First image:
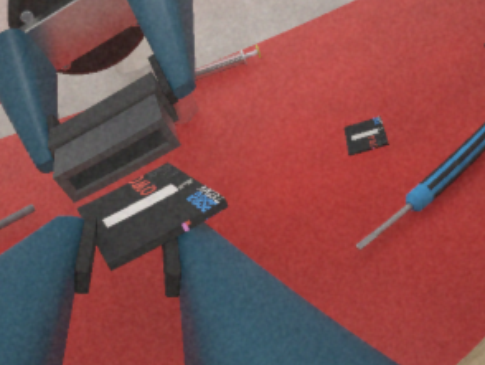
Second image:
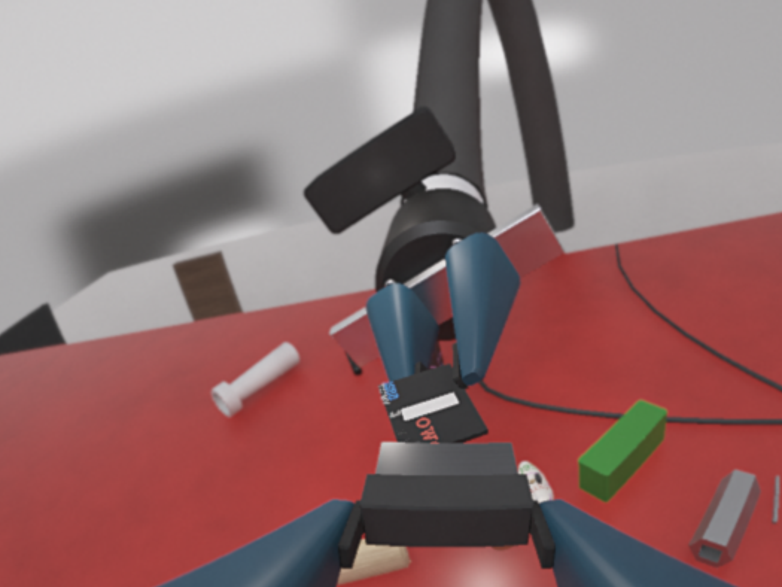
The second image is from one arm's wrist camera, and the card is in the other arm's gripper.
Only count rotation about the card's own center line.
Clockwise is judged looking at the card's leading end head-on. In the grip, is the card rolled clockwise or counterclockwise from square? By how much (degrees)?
26° clockwise

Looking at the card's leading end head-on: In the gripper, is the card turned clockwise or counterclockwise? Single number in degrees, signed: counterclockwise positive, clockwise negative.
-26

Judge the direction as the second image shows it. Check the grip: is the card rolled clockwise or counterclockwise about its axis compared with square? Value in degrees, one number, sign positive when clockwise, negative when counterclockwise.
+26

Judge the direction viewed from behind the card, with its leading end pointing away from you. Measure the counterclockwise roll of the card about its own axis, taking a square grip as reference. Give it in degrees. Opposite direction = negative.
+26
